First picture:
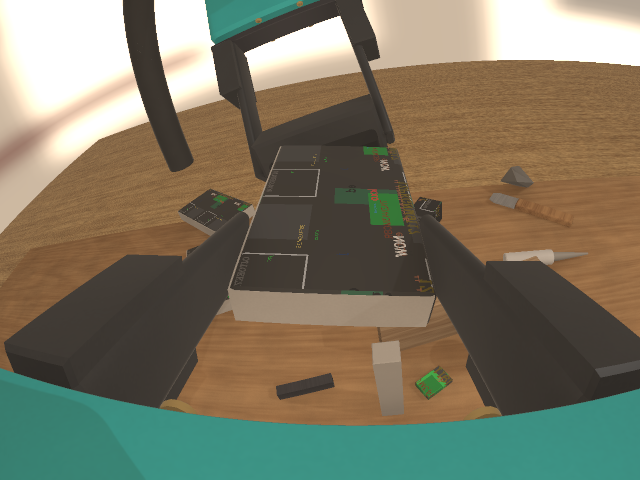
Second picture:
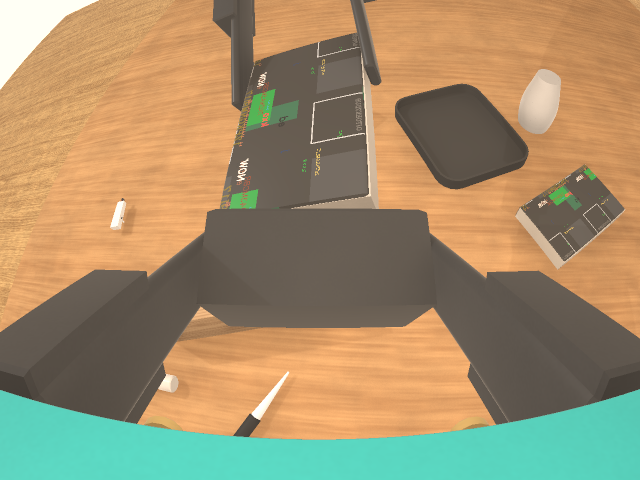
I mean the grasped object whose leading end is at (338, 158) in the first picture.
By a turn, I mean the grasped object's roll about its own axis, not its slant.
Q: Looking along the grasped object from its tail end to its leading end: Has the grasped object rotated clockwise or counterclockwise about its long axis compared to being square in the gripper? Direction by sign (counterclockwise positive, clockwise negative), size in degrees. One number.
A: 0.1
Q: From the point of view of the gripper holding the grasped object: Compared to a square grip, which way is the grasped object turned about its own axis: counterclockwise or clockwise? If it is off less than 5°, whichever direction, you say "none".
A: none
